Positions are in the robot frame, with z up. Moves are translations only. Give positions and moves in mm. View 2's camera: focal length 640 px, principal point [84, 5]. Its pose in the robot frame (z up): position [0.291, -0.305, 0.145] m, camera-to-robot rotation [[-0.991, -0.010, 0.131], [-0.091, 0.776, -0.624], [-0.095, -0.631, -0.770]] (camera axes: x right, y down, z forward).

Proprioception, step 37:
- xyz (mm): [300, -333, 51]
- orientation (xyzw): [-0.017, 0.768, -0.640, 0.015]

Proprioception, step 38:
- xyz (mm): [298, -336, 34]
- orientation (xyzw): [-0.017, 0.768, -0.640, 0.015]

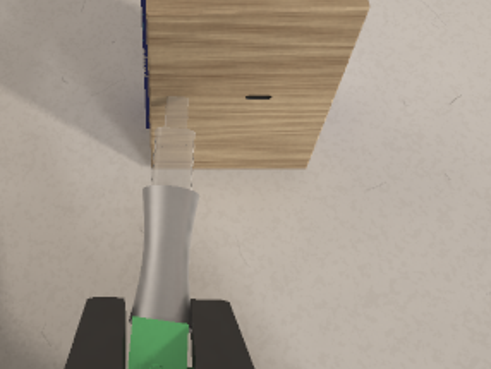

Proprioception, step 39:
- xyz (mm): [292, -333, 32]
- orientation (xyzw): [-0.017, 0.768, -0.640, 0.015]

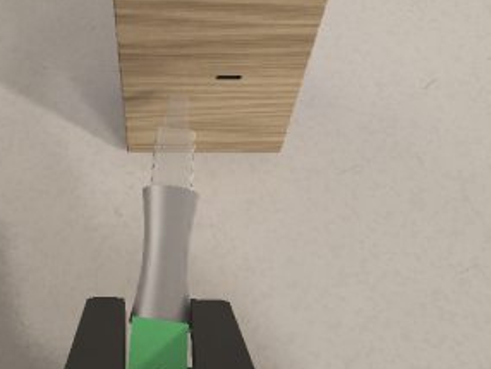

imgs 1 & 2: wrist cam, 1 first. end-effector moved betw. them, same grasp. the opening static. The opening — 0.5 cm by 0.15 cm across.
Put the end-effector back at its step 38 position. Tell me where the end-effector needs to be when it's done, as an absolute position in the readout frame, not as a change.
[298, -336, 34]
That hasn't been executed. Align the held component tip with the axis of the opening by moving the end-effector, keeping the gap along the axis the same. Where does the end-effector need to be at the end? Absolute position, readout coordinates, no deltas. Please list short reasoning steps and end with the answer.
Now at [292, -333, 32]
Move by [-10, 0, 2]
x: 292 - 10 = 282
y: -333 + 0 = -333
z: 32 + 2 = 34
Answer: [282, -333, 34]
